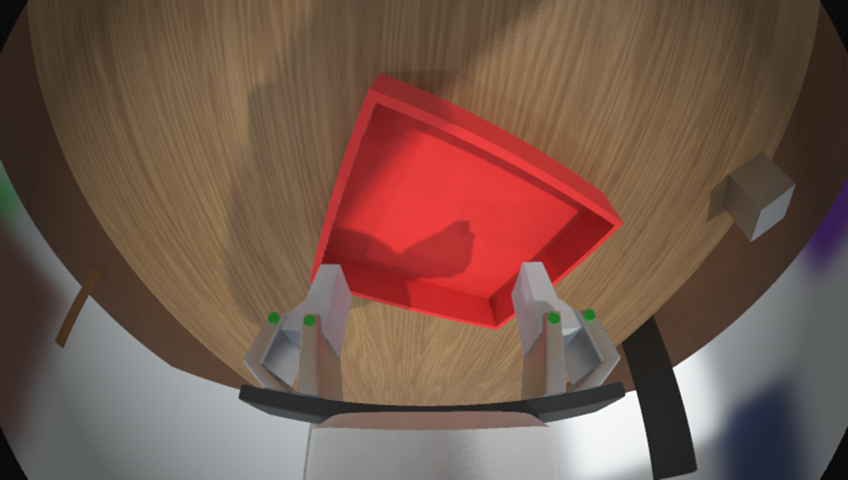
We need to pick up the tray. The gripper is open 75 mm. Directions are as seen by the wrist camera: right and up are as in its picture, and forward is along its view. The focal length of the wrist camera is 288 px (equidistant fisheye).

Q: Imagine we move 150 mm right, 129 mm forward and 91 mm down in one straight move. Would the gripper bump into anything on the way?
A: No.

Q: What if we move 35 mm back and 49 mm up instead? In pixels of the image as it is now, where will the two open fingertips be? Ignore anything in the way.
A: (320, 148) and (546, 146)

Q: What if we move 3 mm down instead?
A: (345, 288) and (515, 287)

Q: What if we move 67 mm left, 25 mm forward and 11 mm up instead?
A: (251, 252) and (372, 252)

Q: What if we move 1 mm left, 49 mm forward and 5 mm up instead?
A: (366, 262) and (490, 260)

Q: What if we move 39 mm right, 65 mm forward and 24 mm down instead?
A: (430, 303) and (538, 299)

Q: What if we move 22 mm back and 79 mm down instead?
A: (347, 456) and (515, 455)

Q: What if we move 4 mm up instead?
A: (346, 272) and (516, 270)

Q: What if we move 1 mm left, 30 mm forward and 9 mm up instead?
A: (358, 257) and (497, 255)
